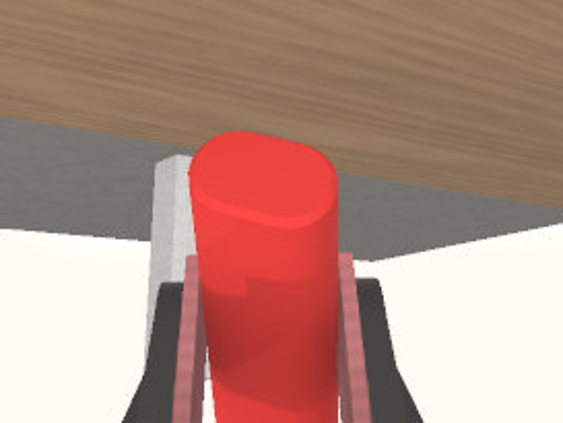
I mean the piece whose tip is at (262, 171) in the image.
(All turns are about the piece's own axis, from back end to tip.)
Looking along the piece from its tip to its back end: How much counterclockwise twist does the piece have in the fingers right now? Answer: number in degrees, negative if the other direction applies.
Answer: -19

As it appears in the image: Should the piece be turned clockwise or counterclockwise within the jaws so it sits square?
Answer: Counterclockwise

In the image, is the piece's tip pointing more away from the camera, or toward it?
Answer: Toward
